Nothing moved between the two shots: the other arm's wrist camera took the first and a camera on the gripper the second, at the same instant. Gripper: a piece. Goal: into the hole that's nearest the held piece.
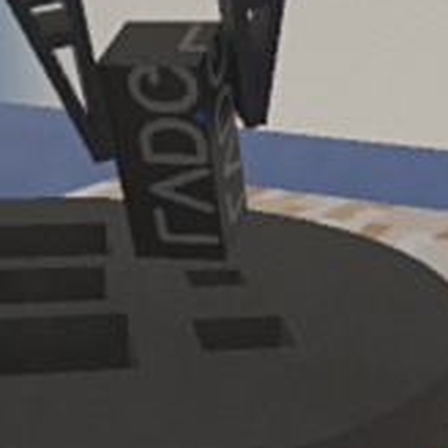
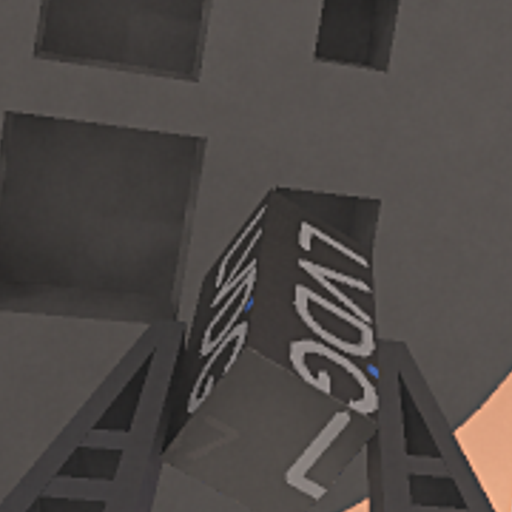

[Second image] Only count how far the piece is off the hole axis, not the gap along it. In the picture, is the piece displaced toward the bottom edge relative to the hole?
No
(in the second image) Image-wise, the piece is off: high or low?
High
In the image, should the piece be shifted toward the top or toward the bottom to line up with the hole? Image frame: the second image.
Toward the bottom
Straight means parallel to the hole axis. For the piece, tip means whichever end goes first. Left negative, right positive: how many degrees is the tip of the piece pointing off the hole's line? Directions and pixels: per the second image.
12°
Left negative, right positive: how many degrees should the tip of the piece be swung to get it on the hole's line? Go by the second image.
-12°
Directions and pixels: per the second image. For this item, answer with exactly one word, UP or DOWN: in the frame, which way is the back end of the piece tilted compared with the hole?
DOWN
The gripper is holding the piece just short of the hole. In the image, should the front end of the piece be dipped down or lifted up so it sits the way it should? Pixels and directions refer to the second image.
down
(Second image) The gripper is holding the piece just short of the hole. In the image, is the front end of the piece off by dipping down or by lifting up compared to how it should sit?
up
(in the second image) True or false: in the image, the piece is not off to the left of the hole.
False
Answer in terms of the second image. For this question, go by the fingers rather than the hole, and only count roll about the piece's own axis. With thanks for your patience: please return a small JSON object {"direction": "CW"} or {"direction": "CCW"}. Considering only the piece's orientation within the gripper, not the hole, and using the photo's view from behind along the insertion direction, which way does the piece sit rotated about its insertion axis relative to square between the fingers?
{"direction": "CW"}
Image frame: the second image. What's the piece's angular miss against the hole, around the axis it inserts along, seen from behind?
24 degrees clockwise
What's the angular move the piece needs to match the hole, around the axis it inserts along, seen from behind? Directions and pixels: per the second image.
24 degrees counterclockwise
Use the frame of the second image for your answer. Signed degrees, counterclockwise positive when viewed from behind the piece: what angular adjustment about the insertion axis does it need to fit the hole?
+24
